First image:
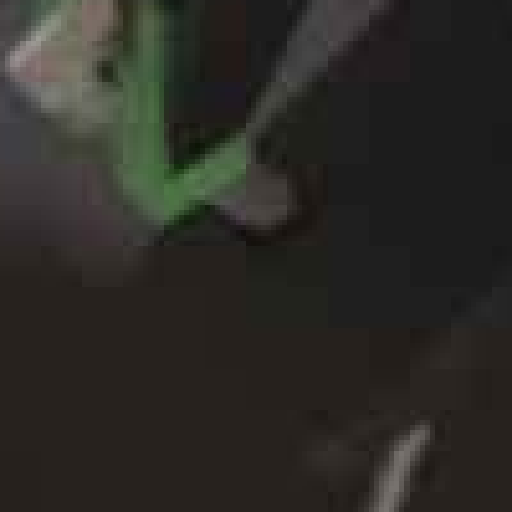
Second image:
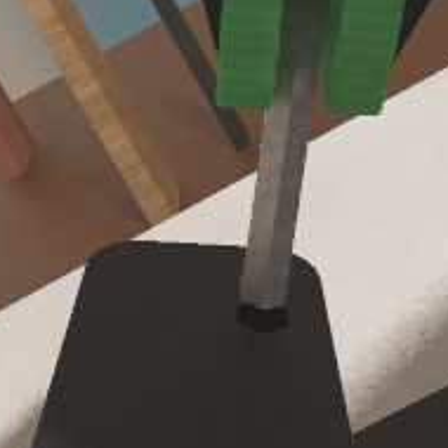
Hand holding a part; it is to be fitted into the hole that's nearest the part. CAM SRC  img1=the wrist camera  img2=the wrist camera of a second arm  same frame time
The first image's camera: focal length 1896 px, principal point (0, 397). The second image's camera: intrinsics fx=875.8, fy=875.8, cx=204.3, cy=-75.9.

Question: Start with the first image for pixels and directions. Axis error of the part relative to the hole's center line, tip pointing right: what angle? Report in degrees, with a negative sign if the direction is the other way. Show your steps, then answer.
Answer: Tip at (267, 203)
30 mm back along its center line: (112, 99)
If it were straight, that would be at (143, 105)
The difference has a component of 32.6 px left
At about 12.2 px/mm, that's 32.6 / 12.2 = 2.7 mm
Its rear end leans asin(2.7 / 30) = 5° that way, so its tip points right
Answer: 5

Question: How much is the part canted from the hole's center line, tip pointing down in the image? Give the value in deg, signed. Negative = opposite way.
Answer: 2

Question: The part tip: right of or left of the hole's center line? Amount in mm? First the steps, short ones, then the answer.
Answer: Tip at (267, 203), hole at (265, 219)
Gap along the axis ≈ 2.8 mm
Pushed straight in, it lands at (277, 211)
Its miss has a component of 12.5 px right
Scale that way ≈ 10.52 px/mm
Offset = 12.5 / 10.52 = 1.2 mm
Answer: Right, 1.2 mm

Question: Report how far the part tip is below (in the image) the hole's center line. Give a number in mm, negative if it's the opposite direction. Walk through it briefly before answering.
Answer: Tip at (267, 203), hole at (265, 219)
Gap along the axis ≈ 2.8 mm
Pushed straight in, it lands at (277, 211)
Its miss has a component of 6.5 px up in the image
Scale that way ≈ 10.52 px/mm
Offset = 6.5 / 10.52 = 0.6 mm
Answer: -0.6
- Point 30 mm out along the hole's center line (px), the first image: (143, 125)
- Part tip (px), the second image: (262, 298)
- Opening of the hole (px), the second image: (262, 316)
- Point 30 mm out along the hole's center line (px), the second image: (280, 35)
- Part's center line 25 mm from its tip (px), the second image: (296, 59)
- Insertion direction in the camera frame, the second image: [-0.05, 0.99, 0.14]
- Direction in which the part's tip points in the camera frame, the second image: [-0.13, 0.99, 0.09]
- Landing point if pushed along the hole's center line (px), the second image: (260, 323)

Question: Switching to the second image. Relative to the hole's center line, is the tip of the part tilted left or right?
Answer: Left

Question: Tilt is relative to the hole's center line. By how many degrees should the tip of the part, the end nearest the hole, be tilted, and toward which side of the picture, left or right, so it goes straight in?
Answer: 4° to the right
